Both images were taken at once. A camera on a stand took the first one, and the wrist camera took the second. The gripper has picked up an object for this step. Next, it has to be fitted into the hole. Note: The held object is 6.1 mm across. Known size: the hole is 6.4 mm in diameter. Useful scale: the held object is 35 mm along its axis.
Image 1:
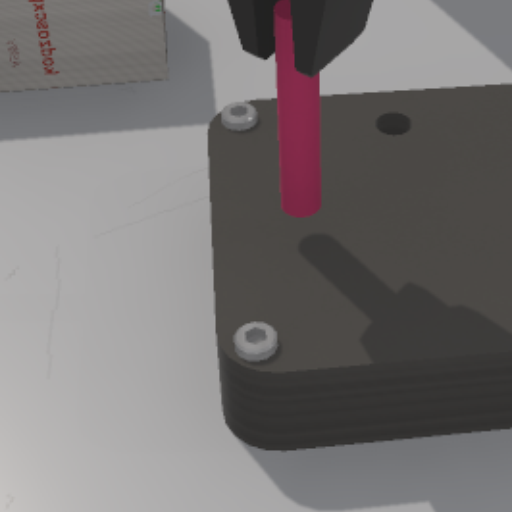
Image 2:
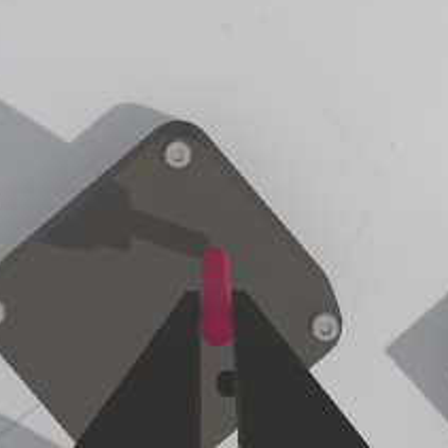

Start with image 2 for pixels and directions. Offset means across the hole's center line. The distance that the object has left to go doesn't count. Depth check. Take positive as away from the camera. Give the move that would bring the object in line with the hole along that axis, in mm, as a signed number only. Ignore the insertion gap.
+31.2
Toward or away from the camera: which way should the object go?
Away from the camera
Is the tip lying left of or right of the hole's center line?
left
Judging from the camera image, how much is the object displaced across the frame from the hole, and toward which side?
1.9 mm toward the left
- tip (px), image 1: (301, 204)
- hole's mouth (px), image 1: (393, 123)
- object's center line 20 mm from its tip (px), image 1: (298, 98)
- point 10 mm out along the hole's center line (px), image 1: (395, 76)
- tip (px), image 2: (214, 259)
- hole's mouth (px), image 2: (228, 383)
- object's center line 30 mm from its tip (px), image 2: (216, 318)
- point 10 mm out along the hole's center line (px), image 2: (229, 406)
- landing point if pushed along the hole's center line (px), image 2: (214, 250)
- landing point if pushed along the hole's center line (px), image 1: (301, 231)
